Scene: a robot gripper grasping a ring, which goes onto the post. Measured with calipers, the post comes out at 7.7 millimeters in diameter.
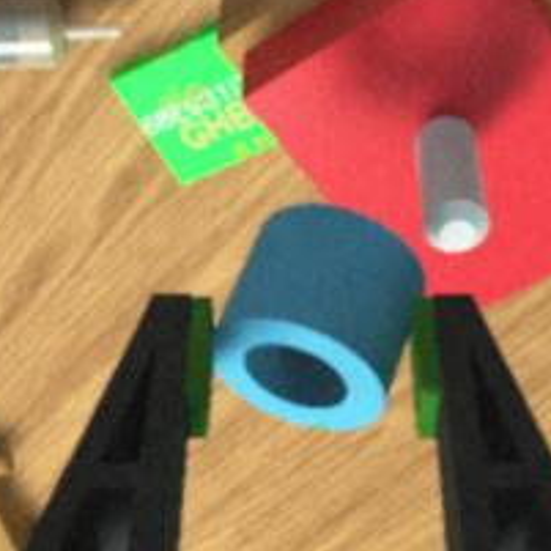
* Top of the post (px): [457, 235]
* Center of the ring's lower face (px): [341, 262]
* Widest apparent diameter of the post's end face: 36 px
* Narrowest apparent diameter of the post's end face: 28 px
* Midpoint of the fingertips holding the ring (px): [312, 318]
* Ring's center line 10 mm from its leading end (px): [313, 332]
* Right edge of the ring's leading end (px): [427, 279]
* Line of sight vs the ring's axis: 55 degrees
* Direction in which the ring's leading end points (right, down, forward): [0.32, -0.81, 0.50]
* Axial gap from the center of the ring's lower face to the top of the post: 5.8 mm
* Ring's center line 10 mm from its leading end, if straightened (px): [343, 322]
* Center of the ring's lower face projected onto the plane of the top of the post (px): [341, 230]
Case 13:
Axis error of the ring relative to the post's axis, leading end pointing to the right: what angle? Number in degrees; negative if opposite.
20
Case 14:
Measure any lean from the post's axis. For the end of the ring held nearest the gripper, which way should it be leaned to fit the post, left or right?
right
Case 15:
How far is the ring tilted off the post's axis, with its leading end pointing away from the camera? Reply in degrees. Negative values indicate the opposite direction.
-11
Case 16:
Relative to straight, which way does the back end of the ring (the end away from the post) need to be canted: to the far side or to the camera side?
Camera side
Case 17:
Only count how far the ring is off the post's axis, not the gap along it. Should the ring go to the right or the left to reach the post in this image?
The right
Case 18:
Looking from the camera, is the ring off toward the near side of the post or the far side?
Near side
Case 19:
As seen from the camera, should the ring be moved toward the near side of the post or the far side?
far
